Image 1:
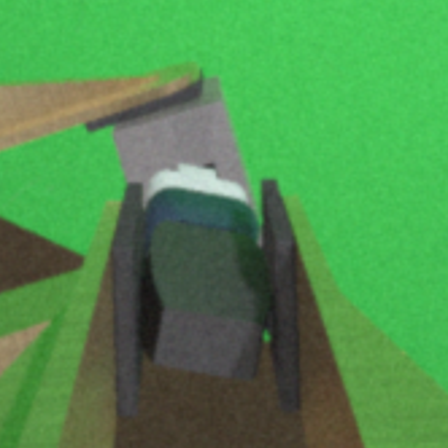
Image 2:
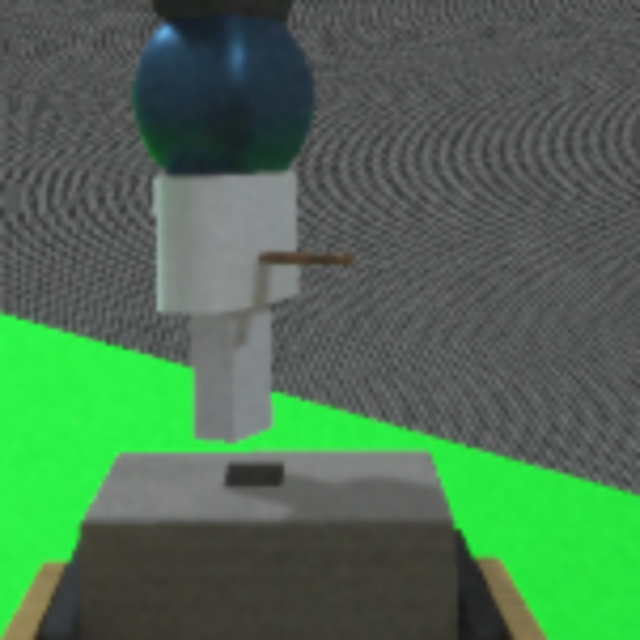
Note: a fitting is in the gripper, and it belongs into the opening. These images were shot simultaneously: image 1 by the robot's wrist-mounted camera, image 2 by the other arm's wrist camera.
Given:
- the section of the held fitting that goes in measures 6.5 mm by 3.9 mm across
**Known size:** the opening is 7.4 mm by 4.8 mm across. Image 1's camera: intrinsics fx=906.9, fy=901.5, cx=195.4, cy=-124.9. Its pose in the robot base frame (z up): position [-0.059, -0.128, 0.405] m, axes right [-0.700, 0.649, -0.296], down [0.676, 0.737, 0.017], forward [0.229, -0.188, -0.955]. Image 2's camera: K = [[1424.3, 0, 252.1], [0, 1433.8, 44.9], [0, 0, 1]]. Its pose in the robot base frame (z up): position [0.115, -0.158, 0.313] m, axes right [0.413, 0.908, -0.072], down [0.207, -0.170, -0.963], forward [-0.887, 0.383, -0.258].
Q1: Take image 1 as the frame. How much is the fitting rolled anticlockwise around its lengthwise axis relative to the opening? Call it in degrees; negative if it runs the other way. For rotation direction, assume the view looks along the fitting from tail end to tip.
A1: -27.3

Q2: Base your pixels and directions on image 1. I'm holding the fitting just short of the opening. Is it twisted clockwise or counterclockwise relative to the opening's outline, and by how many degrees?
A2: Clockwise, 27.3 degrees.

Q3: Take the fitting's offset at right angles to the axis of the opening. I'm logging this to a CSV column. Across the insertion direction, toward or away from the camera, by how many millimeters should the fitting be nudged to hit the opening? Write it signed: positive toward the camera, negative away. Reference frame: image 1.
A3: -1.6

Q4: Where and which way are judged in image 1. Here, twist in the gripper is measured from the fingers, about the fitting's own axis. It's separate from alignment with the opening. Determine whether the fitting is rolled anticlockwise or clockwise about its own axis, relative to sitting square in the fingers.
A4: clockwise

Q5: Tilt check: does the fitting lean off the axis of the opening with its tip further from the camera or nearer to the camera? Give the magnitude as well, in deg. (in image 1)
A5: 1.0° further
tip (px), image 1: (195, 177)
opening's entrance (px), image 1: (198, 180)
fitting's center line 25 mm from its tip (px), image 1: (199, 225)
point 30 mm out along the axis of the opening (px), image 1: (199, 243)
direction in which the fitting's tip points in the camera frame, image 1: [-0.02, 0.04, 1.00]
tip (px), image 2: (233, 434)
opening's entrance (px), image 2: (254, 474)
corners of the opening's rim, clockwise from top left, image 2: (228, 463), (283, 463), (282, 486), (222, 486)
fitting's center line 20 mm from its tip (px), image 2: (228, 193)
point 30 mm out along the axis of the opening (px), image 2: (250, 113)
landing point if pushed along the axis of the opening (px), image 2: (234, 474)
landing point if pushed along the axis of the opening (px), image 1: (195, 171)
